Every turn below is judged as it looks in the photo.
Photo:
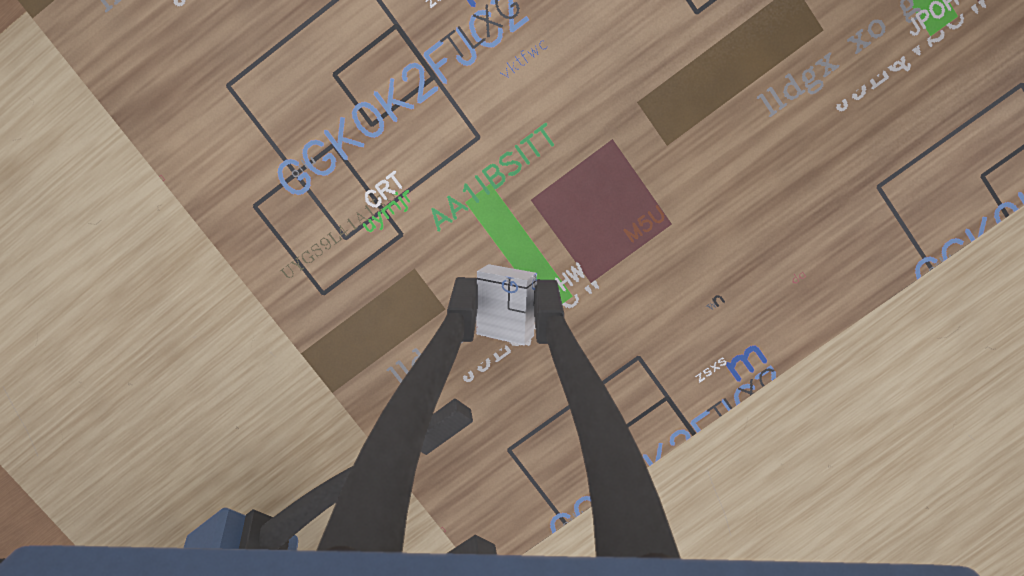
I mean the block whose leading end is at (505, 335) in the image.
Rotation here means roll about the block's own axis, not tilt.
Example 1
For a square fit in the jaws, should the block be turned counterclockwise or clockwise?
Counterclockwise
